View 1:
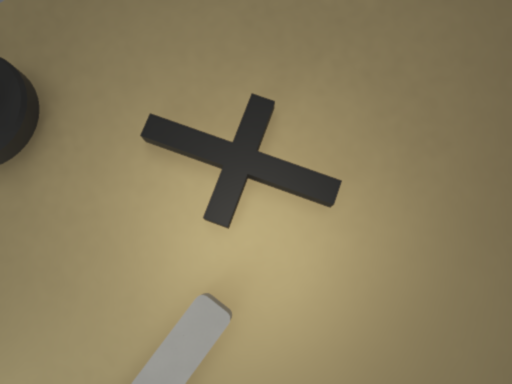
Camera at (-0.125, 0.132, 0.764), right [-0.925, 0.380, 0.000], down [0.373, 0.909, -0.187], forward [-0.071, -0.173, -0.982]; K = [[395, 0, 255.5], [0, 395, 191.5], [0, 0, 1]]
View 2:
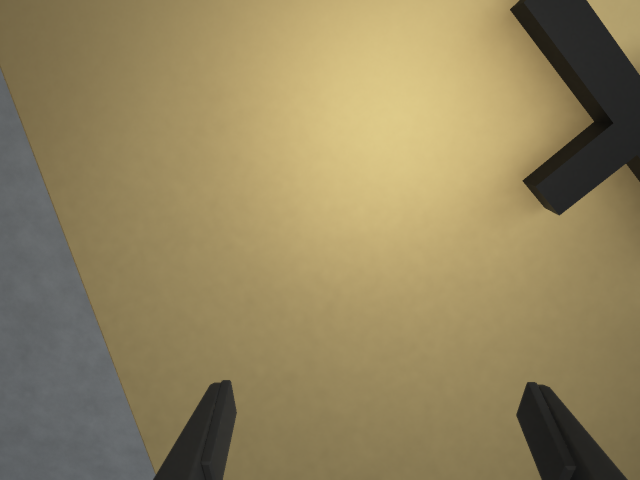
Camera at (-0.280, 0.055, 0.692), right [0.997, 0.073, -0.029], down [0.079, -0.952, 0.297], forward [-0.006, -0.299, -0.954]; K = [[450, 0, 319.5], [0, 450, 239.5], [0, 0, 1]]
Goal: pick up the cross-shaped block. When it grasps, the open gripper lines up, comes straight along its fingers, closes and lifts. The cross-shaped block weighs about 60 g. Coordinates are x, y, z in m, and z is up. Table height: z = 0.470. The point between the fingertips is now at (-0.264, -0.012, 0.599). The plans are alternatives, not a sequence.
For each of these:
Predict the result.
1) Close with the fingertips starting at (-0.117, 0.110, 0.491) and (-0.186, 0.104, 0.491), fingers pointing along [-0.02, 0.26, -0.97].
The fingers miss it, and close on air.
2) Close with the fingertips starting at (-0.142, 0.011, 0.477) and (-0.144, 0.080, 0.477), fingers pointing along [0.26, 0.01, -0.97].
It's held firmly, and lifts cleanly.
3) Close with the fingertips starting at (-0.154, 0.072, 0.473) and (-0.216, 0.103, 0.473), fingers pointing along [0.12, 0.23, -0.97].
A finger hits the cross-shaped block on the way in.
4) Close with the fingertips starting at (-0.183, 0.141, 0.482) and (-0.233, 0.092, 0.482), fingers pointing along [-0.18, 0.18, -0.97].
The fingers miss it, and close on air.
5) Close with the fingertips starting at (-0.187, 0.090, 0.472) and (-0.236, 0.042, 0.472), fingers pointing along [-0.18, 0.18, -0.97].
A finger hits the cross-shaped block on the way in.
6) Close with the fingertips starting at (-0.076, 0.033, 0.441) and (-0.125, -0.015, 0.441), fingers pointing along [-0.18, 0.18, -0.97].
A finger hits the table on the way in.
